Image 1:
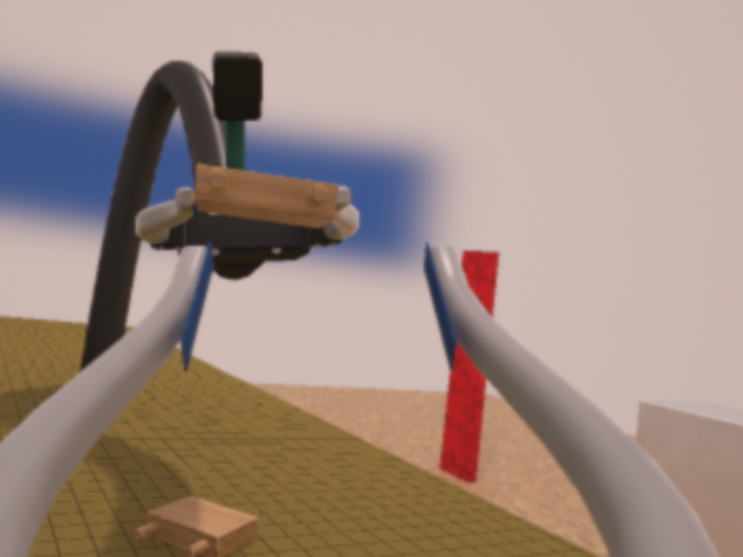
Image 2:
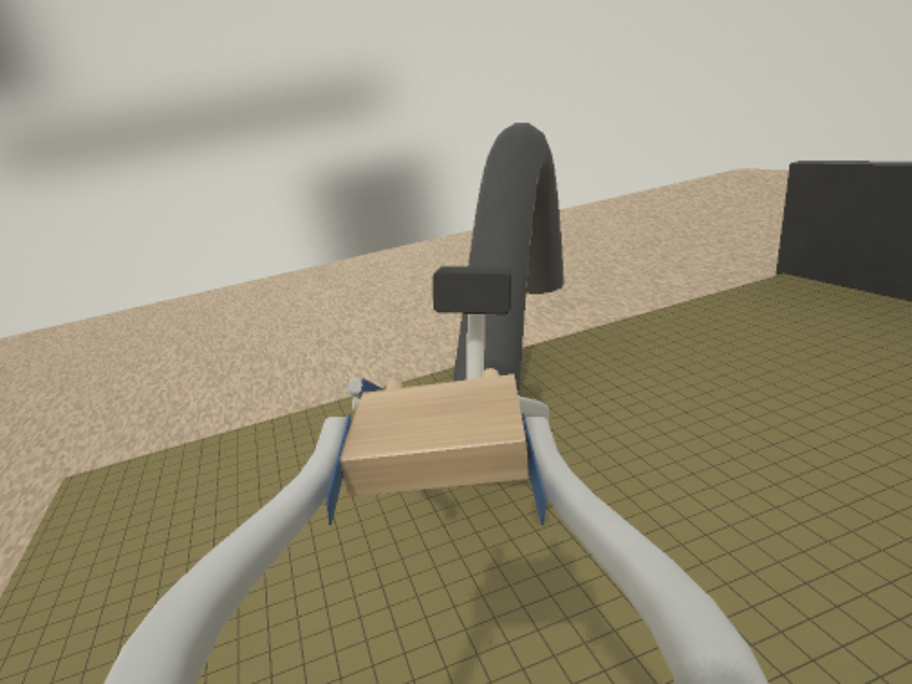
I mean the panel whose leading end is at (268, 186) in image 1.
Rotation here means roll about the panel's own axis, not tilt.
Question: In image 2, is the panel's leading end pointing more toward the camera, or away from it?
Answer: away
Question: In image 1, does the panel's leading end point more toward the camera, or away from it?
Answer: toward
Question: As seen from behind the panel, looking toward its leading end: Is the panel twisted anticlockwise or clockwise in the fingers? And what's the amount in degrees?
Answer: anticlockwise, 9°
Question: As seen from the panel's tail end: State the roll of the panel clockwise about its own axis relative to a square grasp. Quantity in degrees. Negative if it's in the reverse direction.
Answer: -9
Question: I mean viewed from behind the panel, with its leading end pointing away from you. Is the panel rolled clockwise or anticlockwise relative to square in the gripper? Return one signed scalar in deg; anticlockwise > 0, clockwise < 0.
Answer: 9
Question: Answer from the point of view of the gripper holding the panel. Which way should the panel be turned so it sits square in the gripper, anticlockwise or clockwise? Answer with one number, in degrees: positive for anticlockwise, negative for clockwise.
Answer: -9
